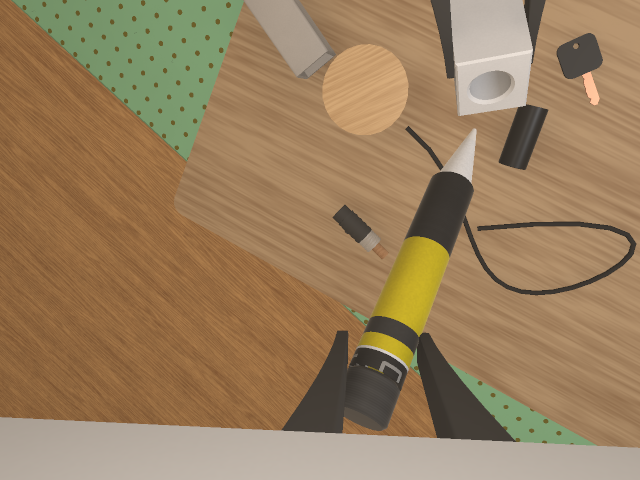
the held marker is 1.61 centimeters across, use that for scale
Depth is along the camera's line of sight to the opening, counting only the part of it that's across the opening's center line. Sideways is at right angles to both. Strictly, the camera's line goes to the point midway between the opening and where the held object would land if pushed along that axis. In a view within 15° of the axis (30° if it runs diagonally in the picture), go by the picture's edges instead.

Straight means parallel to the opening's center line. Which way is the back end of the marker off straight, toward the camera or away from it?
Toward the camera, by 14°.
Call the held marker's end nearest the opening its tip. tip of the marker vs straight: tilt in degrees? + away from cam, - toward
+14°
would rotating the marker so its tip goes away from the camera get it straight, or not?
no
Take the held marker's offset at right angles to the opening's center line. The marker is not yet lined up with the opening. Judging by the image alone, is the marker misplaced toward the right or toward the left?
Toward the left
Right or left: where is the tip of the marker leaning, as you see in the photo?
right
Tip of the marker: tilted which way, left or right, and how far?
18° to the right
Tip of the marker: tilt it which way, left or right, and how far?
18° to the left
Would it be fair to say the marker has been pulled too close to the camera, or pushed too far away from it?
pulled
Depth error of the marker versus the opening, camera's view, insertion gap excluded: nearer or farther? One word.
nearer
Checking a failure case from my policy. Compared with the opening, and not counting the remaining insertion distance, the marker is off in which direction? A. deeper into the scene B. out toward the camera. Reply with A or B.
B
